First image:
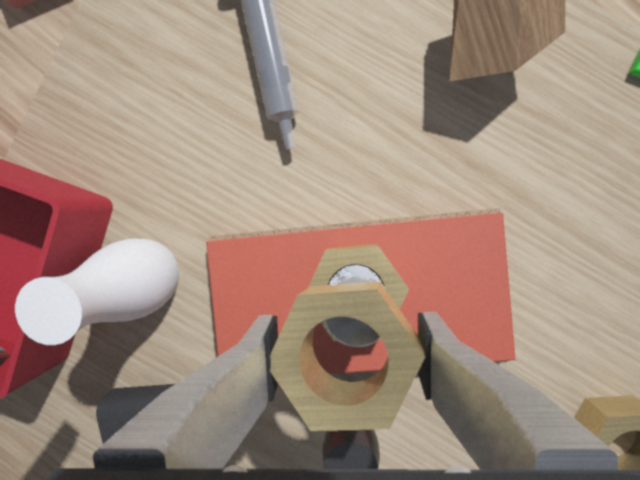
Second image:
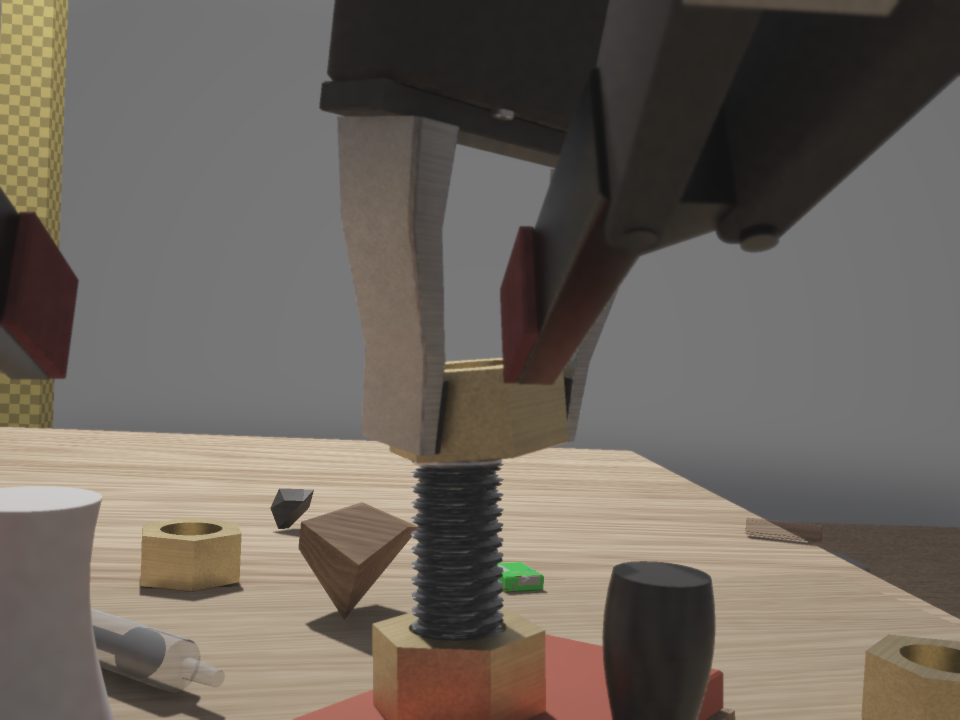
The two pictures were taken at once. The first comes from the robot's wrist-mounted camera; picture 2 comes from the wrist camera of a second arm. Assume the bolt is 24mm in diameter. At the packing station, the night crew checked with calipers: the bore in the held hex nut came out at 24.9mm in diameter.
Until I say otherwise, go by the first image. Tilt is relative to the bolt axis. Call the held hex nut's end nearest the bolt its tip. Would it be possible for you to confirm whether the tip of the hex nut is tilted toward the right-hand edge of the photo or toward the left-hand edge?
It is tilted toward the right-hand edge.
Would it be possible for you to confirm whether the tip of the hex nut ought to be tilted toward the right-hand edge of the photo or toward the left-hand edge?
It ought to be tilted toward the left-hand edge.
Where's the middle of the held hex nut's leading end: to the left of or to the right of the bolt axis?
Left
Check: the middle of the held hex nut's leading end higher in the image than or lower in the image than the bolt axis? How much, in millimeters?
9.5 mm lower
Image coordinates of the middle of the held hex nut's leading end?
(350, 343)
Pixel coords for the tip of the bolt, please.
(357, 312)
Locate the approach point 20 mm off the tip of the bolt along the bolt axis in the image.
(358, 325)
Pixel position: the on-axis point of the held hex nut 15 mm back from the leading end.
(345, 355)
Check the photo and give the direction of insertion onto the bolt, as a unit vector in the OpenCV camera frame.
[0.07, -0.03, 1.00]
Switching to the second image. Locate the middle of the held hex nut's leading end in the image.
(477, 447)
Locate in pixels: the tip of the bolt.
(457, 456)
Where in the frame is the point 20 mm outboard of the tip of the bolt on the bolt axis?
(456, 377)
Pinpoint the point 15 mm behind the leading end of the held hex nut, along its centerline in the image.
(472, 386)
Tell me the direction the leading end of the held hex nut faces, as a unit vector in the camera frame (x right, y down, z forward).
[0.08, 1.00, 0.06]
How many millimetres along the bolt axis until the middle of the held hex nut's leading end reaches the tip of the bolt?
2.8 mm
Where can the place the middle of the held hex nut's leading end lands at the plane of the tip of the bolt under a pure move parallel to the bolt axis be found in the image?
(477, 459)
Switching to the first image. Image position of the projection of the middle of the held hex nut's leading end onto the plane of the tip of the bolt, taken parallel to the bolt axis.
(350, 341)
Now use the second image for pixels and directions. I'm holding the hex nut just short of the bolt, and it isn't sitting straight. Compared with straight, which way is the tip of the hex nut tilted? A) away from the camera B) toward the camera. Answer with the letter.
A
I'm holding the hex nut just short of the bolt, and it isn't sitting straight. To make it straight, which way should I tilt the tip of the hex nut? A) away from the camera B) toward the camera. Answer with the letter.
B
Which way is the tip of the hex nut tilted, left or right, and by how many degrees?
Right, 4 degrees
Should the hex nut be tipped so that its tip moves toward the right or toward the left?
Its tip should move toward the left.
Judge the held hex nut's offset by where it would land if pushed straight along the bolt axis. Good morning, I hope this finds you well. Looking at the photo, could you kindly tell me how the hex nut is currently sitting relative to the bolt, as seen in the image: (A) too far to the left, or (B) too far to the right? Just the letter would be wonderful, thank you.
B
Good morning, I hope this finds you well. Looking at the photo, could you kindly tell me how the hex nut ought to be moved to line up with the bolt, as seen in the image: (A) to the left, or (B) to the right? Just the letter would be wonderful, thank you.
A
